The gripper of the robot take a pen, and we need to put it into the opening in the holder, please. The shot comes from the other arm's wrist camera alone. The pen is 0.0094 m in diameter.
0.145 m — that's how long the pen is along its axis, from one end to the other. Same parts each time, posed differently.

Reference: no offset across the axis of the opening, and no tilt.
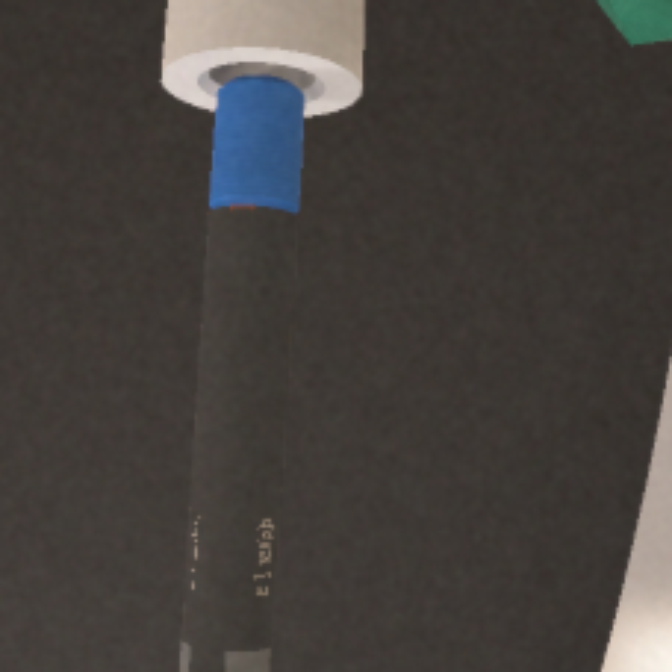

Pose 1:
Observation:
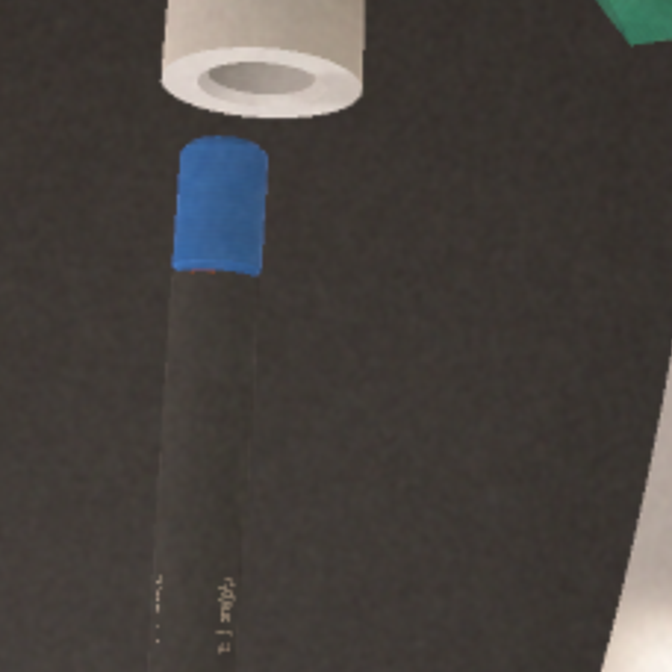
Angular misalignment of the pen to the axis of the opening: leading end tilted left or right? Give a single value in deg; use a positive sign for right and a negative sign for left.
0

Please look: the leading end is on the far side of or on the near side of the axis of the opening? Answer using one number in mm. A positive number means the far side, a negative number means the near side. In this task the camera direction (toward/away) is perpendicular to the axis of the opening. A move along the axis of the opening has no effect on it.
1.9
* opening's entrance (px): (261, 85)
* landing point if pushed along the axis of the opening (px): (228, 89)
